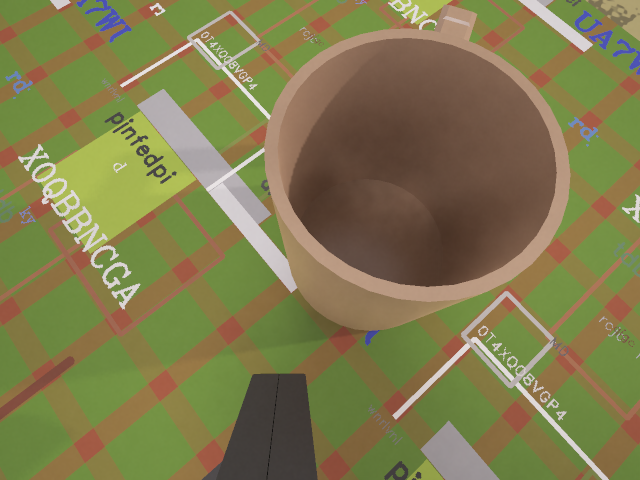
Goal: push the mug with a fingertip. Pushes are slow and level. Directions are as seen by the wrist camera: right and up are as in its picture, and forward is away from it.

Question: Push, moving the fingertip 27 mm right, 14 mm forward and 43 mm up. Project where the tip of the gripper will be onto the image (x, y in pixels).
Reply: (363, 244)

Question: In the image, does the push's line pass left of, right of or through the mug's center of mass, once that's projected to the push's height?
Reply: Through it

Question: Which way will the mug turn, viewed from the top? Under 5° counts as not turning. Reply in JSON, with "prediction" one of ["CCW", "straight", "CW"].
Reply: {"prediction": "straight"}

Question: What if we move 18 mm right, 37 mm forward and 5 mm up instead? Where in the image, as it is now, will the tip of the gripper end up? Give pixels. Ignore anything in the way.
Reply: (334, 341)

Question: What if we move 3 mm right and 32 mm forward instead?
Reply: (296, 355)
